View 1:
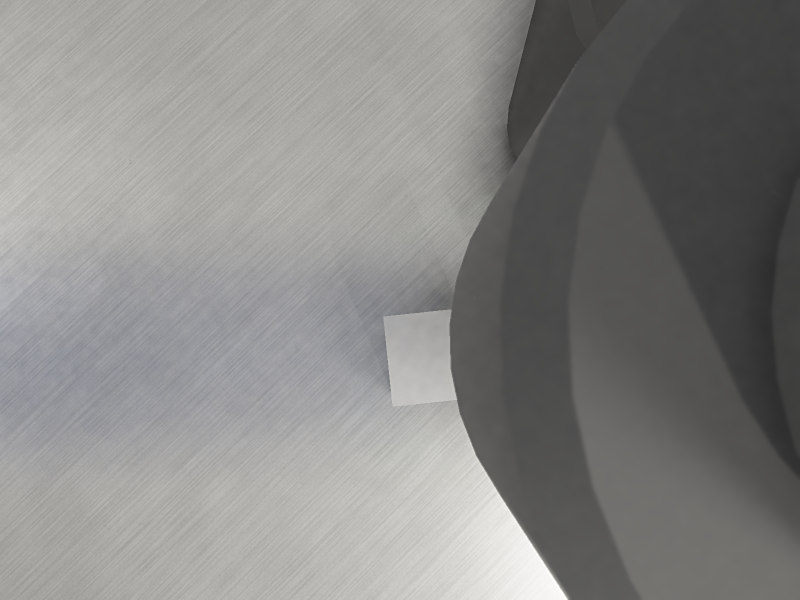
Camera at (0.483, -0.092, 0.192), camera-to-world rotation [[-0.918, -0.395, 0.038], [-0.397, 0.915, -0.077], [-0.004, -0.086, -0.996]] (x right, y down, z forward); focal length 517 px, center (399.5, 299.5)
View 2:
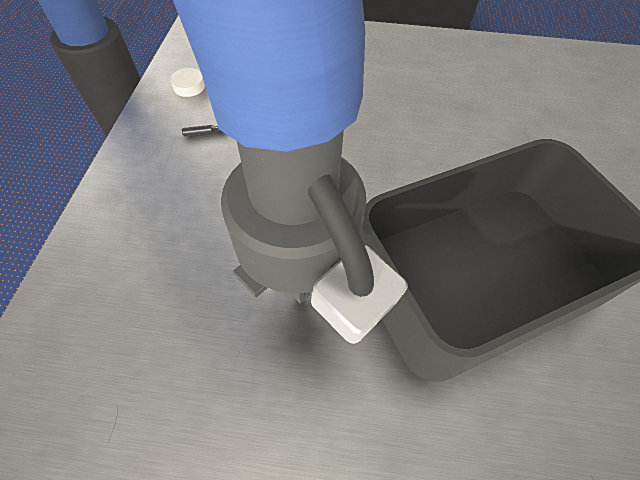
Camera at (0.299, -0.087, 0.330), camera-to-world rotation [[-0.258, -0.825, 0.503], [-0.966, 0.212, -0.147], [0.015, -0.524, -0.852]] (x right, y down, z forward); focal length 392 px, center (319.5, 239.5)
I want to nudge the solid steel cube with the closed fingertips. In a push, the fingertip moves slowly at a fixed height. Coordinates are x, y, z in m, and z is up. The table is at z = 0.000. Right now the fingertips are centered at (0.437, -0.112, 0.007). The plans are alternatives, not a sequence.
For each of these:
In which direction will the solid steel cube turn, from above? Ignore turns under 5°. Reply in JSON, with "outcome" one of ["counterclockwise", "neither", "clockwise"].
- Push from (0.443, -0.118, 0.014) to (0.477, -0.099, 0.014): {"outcome": "counterclockwise"}
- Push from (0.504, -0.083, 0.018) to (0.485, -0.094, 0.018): {"outcome": "clockwise"}
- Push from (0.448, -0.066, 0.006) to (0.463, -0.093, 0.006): {"outcome": "counterclockwise"}
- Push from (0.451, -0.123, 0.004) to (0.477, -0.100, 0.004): {"outcome": "counterclockwise"}
